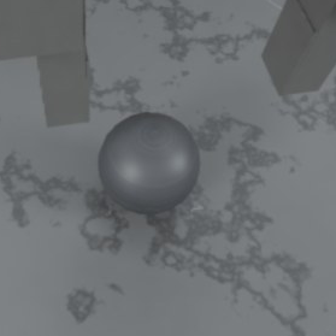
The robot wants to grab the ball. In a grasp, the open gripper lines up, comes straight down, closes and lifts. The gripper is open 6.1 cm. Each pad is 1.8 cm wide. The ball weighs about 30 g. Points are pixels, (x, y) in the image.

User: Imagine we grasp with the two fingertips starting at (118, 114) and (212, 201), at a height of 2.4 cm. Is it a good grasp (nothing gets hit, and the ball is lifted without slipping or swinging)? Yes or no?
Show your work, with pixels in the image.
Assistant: Way in: clear.
The fingers overlap it by 2.2 cm from their tips.
Width at the pads: 4.5 cm
Once gripped, the pads press on it about 10° from head-on.
Weight: about 30 g
Center of mass: (148, 164), 0.8 cm horizontally from the middle of where it's gripped
The pads can hold that.
Answer: Yes
